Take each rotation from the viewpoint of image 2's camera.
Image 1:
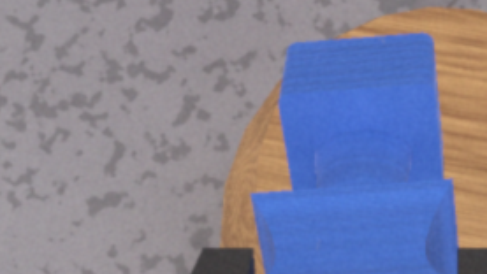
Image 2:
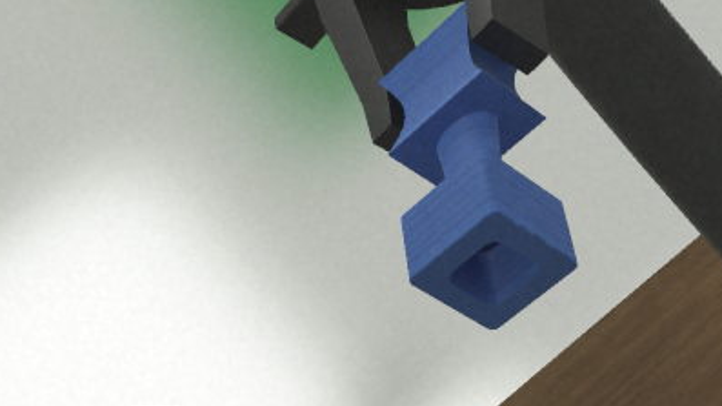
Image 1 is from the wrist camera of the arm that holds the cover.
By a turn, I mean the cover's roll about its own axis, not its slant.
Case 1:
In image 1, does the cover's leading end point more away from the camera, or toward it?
Away
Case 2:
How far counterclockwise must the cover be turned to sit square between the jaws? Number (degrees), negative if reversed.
5
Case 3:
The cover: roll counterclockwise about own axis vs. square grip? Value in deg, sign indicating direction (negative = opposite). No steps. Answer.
-5
